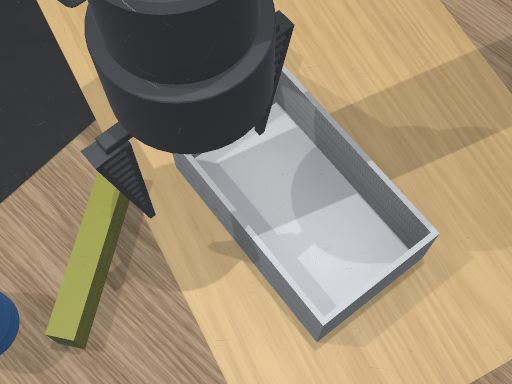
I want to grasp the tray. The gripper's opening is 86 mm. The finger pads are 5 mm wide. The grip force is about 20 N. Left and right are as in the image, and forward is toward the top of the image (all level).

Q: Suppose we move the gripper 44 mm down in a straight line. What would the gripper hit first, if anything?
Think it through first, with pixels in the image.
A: Path of the gripper's tip: [206, 171] to [210, 197]
Height above the table: 70 mm to 26 mm
Nothing is in the way.
Answer: Nothing
